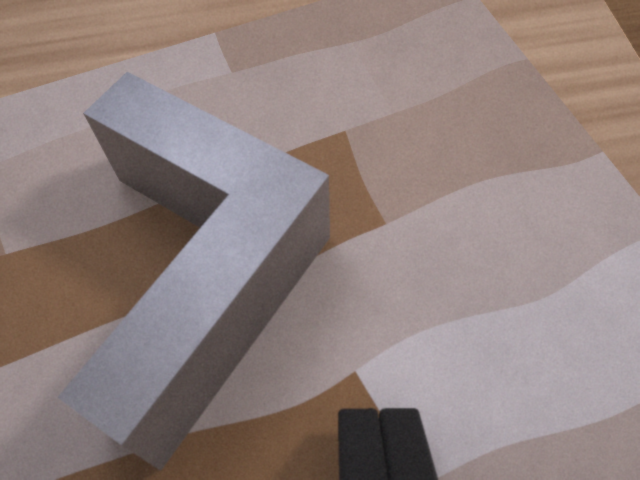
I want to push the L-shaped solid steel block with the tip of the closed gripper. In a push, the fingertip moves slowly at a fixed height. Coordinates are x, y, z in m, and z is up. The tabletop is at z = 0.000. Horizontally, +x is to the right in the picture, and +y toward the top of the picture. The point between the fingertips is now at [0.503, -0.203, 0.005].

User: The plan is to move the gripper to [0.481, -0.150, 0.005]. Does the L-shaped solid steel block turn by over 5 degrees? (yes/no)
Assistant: yes
